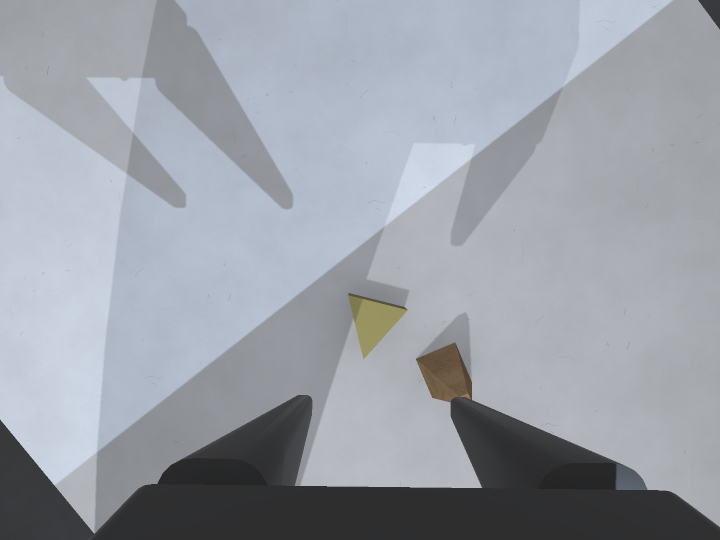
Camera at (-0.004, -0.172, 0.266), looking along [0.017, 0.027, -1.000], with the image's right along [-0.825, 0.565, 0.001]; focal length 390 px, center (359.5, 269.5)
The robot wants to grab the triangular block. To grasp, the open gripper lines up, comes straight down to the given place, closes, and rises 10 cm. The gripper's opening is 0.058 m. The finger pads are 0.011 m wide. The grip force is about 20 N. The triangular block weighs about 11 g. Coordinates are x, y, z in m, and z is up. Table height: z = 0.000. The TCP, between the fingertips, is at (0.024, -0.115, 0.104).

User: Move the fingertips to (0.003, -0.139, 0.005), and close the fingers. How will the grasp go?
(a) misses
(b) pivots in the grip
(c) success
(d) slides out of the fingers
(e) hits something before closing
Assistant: c
